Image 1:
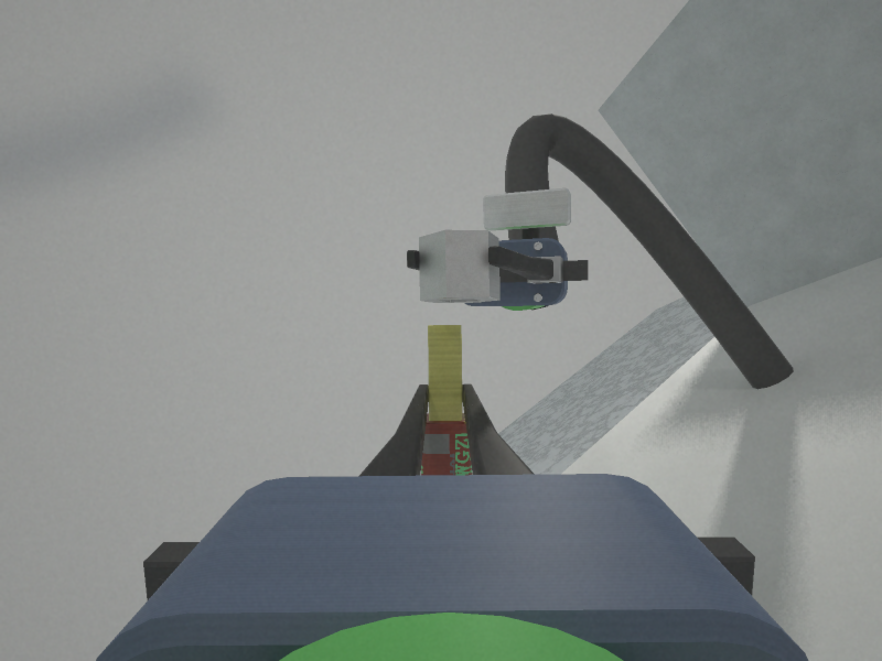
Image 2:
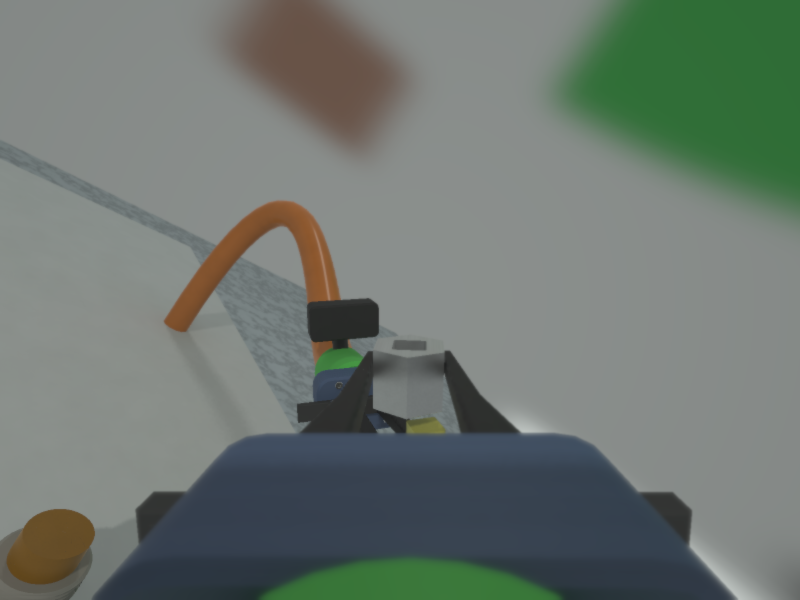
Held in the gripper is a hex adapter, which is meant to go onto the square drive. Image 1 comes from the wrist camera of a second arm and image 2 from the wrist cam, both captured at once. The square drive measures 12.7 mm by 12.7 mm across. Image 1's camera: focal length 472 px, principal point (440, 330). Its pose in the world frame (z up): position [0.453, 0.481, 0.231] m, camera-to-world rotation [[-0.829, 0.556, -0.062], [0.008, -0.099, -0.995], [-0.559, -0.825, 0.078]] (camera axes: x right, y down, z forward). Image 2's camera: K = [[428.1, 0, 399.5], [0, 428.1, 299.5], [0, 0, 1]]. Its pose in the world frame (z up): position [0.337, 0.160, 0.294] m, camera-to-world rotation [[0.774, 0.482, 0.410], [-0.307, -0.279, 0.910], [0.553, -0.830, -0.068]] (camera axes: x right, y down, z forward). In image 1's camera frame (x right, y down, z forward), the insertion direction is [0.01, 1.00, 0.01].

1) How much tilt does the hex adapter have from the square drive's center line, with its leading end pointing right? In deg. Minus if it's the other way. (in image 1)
0

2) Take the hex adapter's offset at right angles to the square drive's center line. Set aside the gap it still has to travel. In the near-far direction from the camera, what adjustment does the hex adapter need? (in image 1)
Move it farther from the camera.

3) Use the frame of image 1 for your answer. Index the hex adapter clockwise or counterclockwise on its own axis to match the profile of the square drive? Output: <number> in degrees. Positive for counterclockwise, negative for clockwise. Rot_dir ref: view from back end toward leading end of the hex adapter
+21
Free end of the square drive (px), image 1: (444, 325)
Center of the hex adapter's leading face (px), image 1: (460, 300)
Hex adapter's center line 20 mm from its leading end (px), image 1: (459, 247)
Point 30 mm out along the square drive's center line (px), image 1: (443, 247)
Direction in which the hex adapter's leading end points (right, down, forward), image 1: [0.02, 1.00, 0.00]
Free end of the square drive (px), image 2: (425, 425)
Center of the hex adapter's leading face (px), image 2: (408, 402)
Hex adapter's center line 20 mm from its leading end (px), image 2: (409, 354)
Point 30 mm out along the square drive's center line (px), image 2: (426, 353)
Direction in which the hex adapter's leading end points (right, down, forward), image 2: [-0.02, 0.98, 0.19]
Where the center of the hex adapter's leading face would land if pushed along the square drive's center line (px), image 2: (408, 423)
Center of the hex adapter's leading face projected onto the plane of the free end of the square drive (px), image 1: (461, 324)

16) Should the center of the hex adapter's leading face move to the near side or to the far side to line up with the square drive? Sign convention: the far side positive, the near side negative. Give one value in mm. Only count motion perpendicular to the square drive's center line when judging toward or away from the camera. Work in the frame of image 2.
-1.5

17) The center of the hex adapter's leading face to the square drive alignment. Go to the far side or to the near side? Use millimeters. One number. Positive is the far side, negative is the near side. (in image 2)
-1.5
